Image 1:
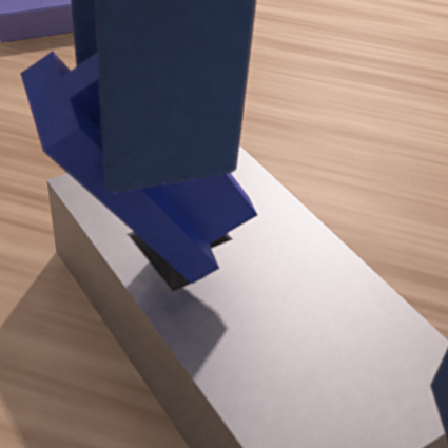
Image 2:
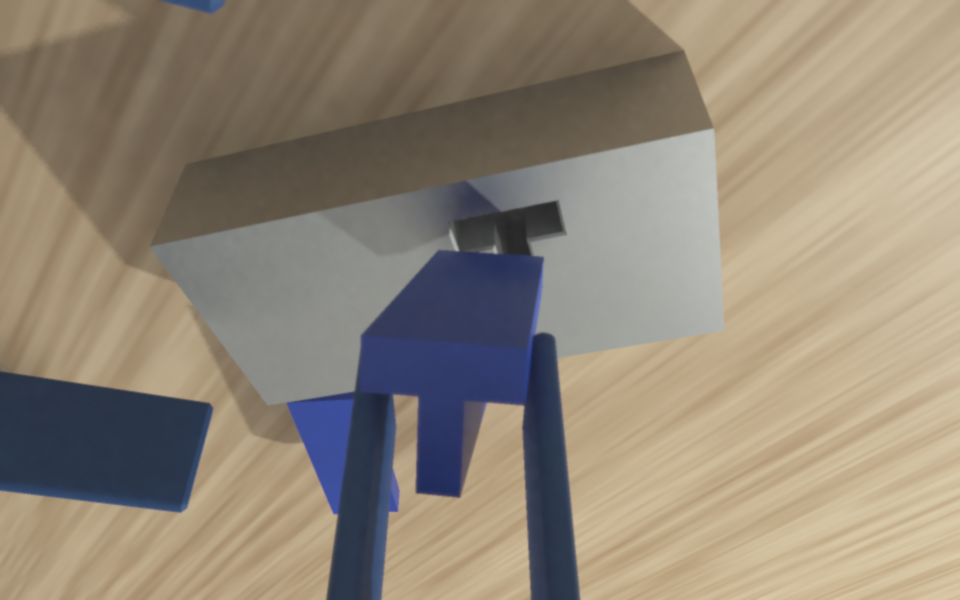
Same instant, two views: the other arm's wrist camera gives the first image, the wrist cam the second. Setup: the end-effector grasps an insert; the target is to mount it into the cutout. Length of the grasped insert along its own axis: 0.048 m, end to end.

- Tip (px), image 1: [215, 228]
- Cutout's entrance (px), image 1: [187, 245]
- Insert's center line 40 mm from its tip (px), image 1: [110, 112]
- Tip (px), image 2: [488, 304]
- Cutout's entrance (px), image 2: [513, 252]
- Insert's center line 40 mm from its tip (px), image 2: [452, 391]
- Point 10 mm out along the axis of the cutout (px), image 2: [515, 295]
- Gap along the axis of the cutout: 0.79 cm
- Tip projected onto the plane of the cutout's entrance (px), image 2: [487, 270]
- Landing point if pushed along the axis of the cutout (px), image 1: [213, 256]
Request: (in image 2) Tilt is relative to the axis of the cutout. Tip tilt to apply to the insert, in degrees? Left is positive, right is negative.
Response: +5°
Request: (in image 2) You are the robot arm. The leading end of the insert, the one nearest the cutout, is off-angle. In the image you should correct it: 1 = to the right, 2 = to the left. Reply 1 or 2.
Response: 2
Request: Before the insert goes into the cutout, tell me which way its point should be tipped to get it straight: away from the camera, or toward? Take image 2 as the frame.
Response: Toward
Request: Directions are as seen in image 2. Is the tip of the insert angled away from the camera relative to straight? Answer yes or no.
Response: yes
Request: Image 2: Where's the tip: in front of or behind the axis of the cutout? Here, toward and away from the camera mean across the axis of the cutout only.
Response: Behind
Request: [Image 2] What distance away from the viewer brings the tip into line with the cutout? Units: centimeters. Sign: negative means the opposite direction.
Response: -0.39
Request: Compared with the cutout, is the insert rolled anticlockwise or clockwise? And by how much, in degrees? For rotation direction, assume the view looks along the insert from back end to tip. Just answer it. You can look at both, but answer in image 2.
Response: Clockwise, 15 degrees
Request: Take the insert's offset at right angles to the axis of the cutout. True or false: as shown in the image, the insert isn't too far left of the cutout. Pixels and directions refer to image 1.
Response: True
